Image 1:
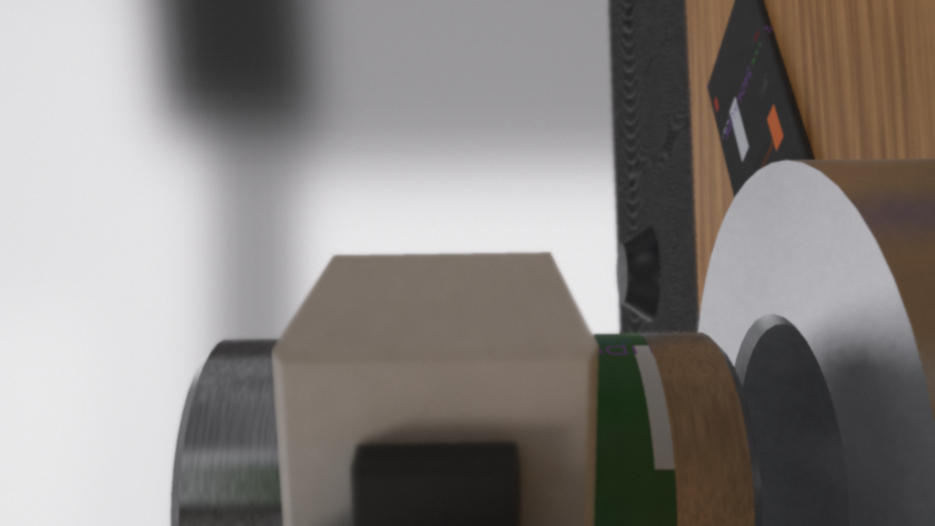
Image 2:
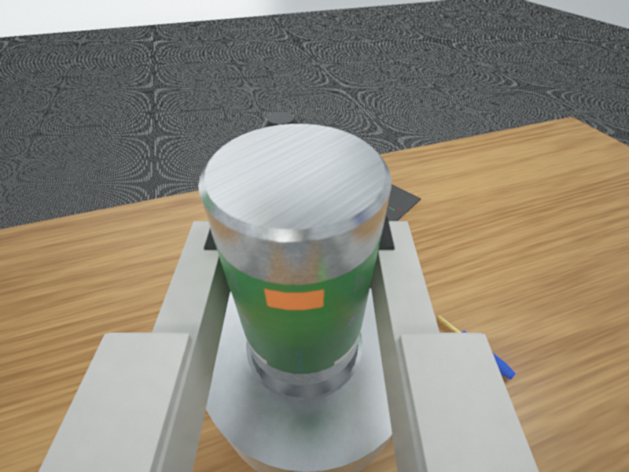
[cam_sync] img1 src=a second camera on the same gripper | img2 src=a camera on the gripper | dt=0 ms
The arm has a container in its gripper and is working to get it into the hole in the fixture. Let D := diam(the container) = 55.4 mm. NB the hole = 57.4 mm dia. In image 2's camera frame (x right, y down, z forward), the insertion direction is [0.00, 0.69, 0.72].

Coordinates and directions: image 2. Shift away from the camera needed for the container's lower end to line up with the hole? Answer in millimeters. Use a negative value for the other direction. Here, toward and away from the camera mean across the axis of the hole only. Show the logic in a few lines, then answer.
Image 2: leading end at (303, 329), hole at (304, 339)
Image 1: leading end at (715, 476), hole at (777, 472)
Let g be the gap along the axis, d the offset away from image 2's camera, and s the offset to the right in image 2
s ≈ -0.2 mm
In image 2 it looks 4.7 mm out along the axis: 0.45 g + 0.89 d = 4.7
In image 1 it looks 11.4 mm out along the axis: 0.94 g + 0.31 d - 0.13 s = 11.4
Solving: g = 12.4 mm, d = -1.0 mm
Answer: 1.0
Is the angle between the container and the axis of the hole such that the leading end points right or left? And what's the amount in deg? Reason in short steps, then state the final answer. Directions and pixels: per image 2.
Leading end at (303, 329)
50 mm back along its center line: (300, 266)
If it were straight, that would be at (300, 266)
The difference has a component of 0.0 px right
At about 2.56 px/mm, that's 0.0 / 2.56 = 0.0 mm
Its tail end leans asin(0.0 / 50) = 0° that way
Answer: 0°
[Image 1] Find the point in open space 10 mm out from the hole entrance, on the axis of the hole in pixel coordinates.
(725, 473)
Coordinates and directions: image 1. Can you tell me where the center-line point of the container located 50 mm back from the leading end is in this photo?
(455, 480)
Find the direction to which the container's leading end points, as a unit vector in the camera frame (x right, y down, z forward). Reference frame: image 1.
[1.00, -0.01, 0.01]
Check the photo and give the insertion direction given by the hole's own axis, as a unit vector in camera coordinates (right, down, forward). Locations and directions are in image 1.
[1.00, -0.01, 0.01]
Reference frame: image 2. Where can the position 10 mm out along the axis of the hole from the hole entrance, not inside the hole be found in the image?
(304, 329)
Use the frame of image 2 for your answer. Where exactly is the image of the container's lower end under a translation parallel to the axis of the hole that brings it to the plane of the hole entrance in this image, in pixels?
(304, 340)
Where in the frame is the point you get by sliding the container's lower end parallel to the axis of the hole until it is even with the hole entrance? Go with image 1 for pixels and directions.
(779, 475)
